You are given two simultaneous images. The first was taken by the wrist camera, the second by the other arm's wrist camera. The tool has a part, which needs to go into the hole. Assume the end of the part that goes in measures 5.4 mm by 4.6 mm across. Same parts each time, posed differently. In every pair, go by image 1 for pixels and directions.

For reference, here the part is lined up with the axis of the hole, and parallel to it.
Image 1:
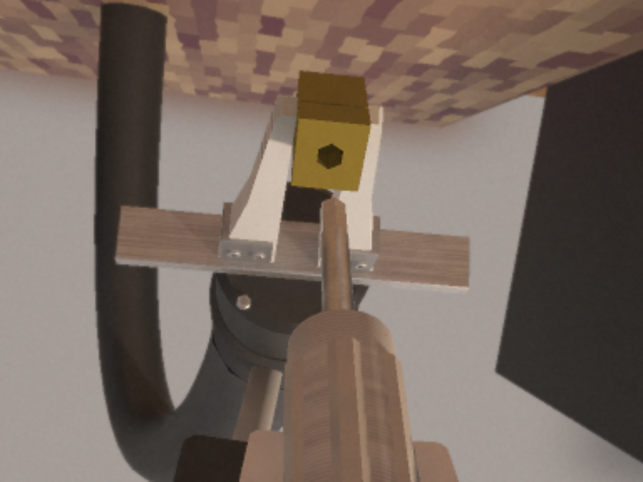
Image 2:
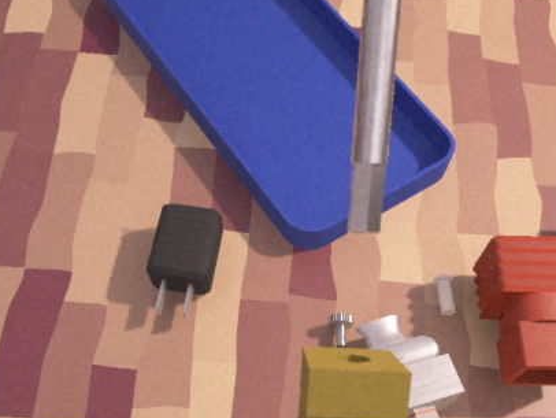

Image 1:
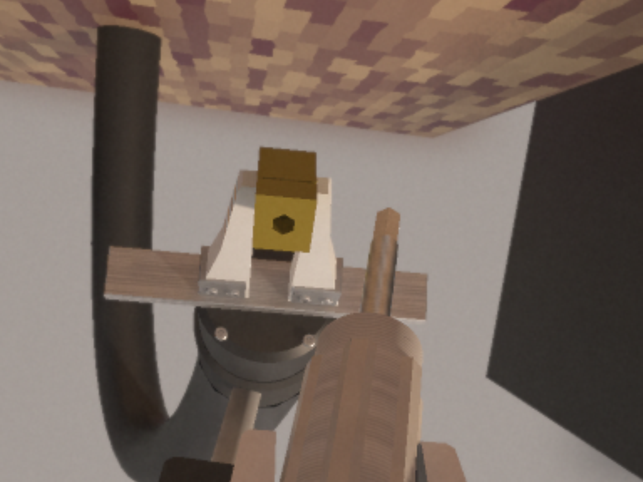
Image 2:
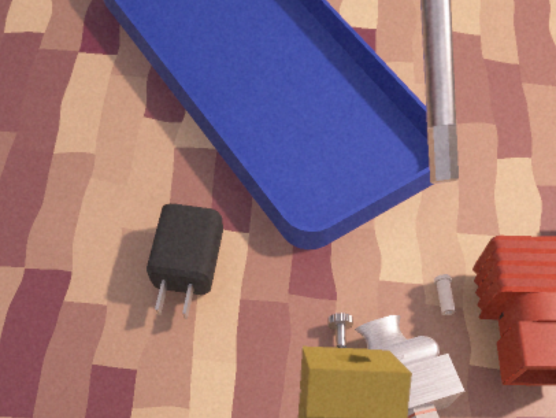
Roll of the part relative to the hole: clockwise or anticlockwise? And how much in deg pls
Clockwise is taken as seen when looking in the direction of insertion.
7 degrees anticlockwise

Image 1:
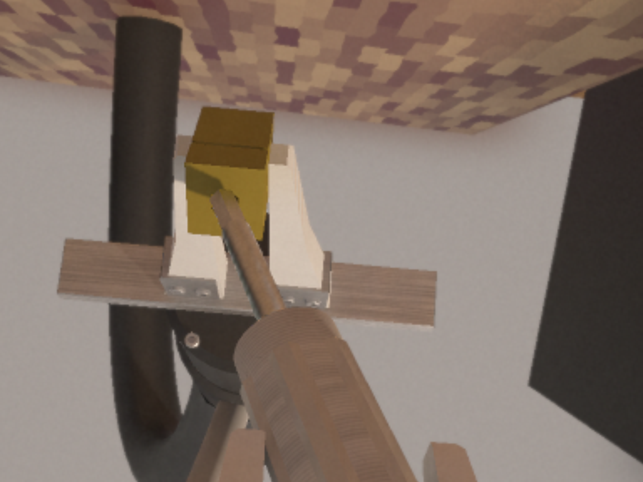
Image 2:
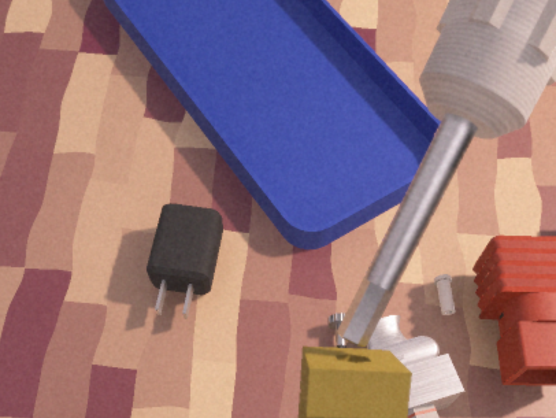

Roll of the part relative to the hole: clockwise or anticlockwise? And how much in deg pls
16 degrees anticlockwise
